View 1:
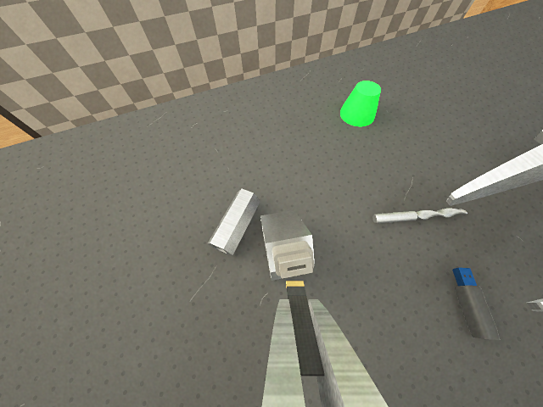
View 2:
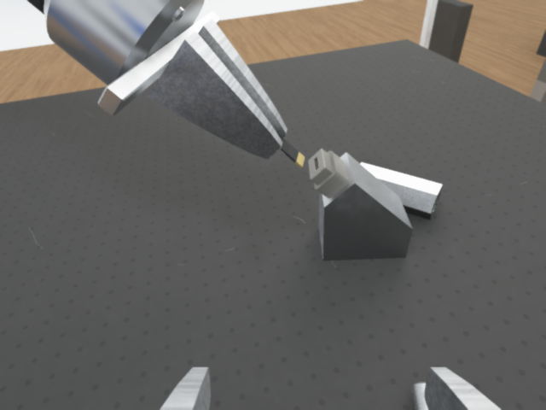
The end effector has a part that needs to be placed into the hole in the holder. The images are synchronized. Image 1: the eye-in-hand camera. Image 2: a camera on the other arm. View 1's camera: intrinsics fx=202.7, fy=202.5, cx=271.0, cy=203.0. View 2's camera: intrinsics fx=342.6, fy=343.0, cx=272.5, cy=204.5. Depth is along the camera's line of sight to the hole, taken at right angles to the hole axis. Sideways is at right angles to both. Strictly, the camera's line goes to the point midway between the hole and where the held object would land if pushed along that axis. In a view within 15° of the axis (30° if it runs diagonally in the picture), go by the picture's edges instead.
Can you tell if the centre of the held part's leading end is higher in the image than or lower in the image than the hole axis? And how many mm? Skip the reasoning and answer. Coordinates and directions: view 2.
Lower, 3.4 mm
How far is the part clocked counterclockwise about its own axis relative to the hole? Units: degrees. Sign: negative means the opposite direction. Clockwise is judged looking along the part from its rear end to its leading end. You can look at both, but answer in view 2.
-8
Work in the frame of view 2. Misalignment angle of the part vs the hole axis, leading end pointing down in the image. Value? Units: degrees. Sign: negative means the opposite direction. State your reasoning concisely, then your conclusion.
Leading end at [302, 162]
10 mm back along its center line: [287, 148]
If it were straight, that would be at [287, 150]
The difference has a component of 1.6 px up in the image
At about 2.17 px/mm, that's 1.6 / 2.17 = 0.7 mm
Its rear end leans asin(0.7 / 10) = 4° that way, so its leading end points down in the image
So: +4
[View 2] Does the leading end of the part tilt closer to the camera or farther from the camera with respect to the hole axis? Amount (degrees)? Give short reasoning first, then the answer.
Leading end at [302, 162]
10 mm back along its center line: [287, 148]
If it were straight, that would be at [287, 150]
The difference has a component of 0.7 px farther from the camera
At about 0.76 px/mm, that's 0.7 / 0.76 = 0.9 mm
Its rear end leans asin(0.9 / 10) = 5° that way, so its leading end points closer to the camera
So: Closer, 5°
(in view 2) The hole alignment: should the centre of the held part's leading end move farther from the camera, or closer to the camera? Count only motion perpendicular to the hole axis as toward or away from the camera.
Closer
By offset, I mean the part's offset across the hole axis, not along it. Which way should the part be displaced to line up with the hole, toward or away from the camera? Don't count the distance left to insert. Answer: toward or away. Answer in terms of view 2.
toward
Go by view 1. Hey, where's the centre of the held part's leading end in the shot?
[294, 281]
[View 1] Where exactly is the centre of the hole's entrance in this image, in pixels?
[296, 268]
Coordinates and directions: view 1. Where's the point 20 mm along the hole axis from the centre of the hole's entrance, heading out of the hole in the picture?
[308, 297]
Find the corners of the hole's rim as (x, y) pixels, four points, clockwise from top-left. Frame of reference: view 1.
[287, 268], [305, 264], [305, 268], [288, 271]
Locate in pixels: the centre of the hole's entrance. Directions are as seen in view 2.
[315, 163]
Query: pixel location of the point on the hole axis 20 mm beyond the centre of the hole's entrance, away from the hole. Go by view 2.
[284, 138]
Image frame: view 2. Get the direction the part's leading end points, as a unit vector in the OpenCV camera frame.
[0.73, 0.59, 0.33]
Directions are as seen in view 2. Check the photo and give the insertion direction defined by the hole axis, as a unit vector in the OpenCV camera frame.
[0.76, 0.50, 0.41]
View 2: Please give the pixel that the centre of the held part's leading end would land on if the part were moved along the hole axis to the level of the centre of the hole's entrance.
[308, 166]
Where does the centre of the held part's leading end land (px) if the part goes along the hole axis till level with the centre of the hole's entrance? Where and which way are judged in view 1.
[292, 276]
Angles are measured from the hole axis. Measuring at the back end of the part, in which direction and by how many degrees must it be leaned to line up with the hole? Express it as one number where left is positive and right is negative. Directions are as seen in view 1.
-6°
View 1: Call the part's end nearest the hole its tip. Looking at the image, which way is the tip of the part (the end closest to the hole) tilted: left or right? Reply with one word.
right
